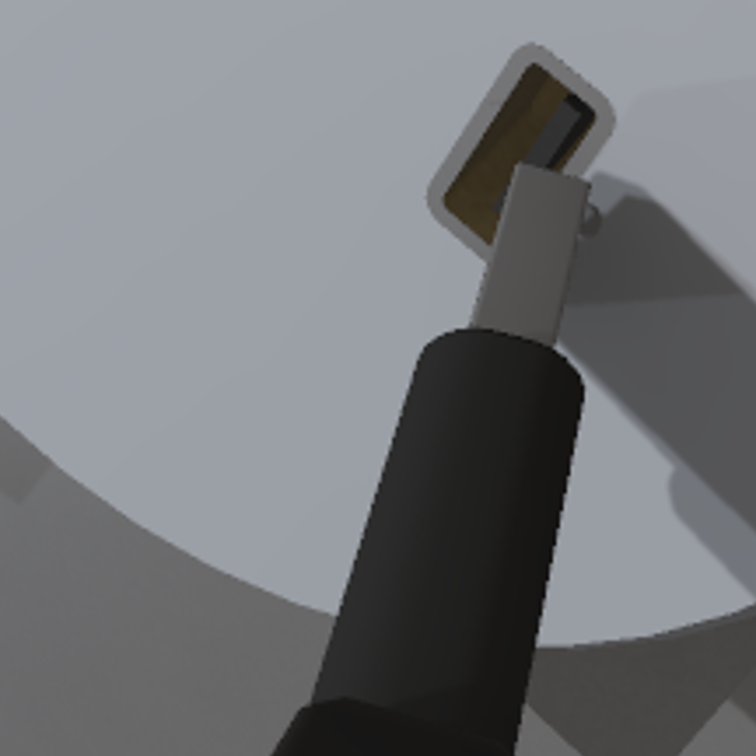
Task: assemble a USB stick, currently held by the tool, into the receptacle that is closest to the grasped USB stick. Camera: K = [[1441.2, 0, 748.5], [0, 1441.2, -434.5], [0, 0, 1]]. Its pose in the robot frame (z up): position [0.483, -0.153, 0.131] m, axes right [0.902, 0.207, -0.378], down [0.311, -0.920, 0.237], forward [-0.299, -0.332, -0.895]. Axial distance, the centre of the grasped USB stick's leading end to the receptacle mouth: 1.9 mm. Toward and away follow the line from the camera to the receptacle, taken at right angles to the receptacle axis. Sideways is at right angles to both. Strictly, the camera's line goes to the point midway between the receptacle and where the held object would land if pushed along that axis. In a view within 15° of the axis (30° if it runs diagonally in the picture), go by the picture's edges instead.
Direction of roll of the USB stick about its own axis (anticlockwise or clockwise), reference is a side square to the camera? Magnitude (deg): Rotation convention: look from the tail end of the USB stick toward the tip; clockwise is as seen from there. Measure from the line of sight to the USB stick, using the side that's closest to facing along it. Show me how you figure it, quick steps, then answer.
Across its tip, its midline runs from (497, 226) to (570, 246)
Square to the camera, that would run from (497, 227) to (570, 245)
So it's rolled about 2° clockwise
Final answer: Clockwise, 2 degrees
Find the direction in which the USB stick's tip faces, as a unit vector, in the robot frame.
[-0.33, 0.12, -0.94]
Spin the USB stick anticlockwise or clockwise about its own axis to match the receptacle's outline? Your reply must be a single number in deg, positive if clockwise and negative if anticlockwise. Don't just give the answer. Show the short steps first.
Across its tip, its midline runs from (497, 226) to (570, 246)
Matched to the receptacle, that would run from (500, 221) to (567, 251)
So it's rolled about 13° anticlockwise
Final answer: +13
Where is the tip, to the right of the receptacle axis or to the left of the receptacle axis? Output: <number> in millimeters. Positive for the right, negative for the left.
+3.7
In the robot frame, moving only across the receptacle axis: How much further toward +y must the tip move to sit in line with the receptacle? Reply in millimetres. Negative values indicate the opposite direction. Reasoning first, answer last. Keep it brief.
Move to the right ≈ -3.7 mm, along [0.93, -0.37, 0.01]
Move further from the camera ≈ -1.6 mm, along [-0.37, -0.92, 0.12]
y: -3.7 × -0.37 + -1.6 × -0.92 = 2.8 mm
Final answer: +2.8
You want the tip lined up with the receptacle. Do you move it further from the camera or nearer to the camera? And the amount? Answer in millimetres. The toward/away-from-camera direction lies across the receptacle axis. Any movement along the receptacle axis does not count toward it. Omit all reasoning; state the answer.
Nearer, 1.6 mm
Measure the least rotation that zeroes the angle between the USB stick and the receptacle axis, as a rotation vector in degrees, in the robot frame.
[-13, -17, 2]
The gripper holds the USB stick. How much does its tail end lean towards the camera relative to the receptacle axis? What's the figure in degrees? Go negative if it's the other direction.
-6
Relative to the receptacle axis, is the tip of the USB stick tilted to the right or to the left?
Left
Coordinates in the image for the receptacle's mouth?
(517, 159)
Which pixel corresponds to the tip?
(534, 236)
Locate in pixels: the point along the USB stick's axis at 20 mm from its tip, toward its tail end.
(441, 597)
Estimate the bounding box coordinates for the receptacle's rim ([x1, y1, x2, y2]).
[439, 58, 600, 257]
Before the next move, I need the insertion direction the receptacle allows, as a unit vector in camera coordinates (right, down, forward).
[0.32, -0.14, 0.94]
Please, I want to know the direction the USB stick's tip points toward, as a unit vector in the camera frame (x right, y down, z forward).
[0.09, -0.43, 0.90]
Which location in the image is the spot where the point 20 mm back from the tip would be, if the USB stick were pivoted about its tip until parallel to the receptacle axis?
(335, 485)
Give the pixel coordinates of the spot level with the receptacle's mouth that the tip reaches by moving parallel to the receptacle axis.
(548, 218)
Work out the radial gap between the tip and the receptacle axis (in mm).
4.0 mm
